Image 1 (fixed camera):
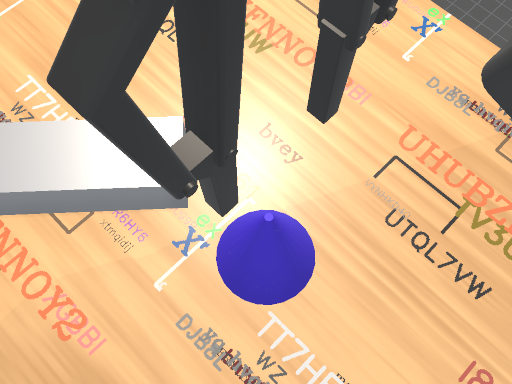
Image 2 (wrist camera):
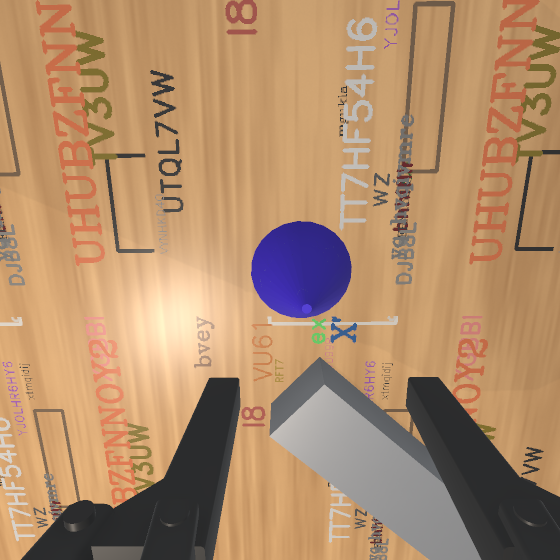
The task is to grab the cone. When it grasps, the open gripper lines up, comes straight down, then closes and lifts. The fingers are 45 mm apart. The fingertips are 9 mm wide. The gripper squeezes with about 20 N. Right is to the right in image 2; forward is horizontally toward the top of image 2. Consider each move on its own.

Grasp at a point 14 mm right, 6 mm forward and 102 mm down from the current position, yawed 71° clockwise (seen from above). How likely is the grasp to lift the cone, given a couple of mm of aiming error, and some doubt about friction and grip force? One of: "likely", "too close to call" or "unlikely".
unlikely

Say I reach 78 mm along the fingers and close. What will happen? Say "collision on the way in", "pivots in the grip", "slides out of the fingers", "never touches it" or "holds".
holds

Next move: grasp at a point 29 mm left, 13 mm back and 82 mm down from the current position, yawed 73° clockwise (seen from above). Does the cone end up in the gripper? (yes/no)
no

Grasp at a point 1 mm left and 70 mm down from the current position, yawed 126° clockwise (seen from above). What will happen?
It's held firmly, and lifts cleanly.

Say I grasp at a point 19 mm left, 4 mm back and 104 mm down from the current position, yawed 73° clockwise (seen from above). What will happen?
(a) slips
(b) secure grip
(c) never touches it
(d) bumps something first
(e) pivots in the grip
a

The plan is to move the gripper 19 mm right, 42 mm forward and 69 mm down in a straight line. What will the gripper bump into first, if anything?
Nothing

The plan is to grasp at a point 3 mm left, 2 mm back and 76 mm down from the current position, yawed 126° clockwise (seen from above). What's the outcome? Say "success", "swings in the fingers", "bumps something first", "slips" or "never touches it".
success

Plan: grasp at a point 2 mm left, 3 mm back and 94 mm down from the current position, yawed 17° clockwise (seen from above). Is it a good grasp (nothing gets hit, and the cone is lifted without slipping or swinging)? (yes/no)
yes

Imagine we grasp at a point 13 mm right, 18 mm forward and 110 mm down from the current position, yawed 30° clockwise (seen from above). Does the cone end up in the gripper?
No

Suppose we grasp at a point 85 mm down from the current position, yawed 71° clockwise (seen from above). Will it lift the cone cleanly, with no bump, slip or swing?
Yes.

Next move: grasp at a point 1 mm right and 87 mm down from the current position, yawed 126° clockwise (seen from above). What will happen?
It's held firmly, and lifts cleanly.
